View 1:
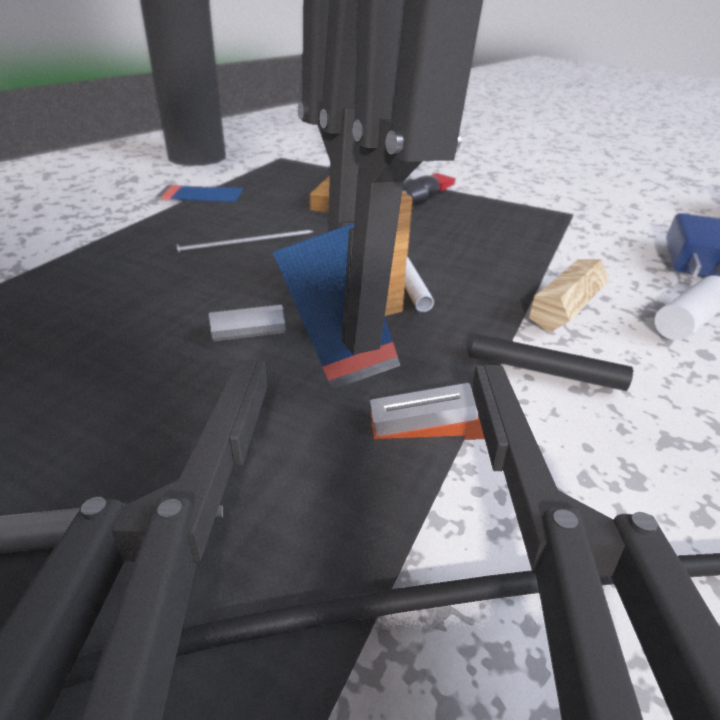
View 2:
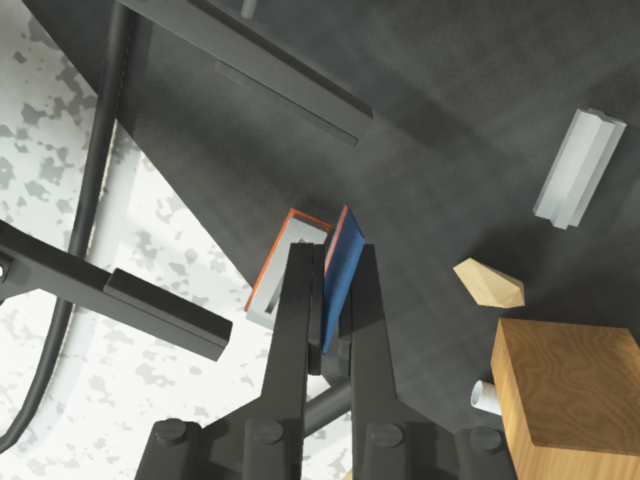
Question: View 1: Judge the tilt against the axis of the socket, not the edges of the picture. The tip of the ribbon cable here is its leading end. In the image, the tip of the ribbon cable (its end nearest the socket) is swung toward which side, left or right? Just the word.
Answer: right
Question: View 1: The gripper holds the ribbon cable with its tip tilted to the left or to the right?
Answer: The tip is tilted to the right.
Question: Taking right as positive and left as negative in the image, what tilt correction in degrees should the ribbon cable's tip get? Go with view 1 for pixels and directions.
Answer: -7°
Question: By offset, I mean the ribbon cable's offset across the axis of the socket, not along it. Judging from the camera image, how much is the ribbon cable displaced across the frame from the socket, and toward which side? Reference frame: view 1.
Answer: 17 mm toward the left
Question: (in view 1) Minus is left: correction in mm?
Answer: 17 mm
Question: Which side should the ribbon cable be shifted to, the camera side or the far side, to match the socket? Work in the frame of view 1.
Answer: The camera side, 7 mm.
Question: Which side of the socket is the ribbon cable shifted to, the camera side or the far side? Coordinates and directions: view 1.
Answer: The far side, 7 mm.
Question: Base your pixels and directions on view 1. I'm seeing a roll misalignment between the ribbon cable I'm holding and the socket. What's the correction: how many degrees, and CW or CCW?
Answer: 6° CW
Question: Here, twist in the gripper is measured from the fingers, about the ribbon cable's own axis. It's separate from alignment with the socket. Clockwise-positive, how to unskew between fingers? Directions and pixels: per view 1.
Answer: -17°
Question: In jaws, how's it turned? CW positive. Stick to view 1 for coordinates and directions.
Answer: +17°
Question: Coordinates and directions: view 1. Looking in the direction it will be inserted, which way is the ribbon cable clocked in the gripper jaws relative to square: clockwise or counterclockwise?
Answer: Clockwise
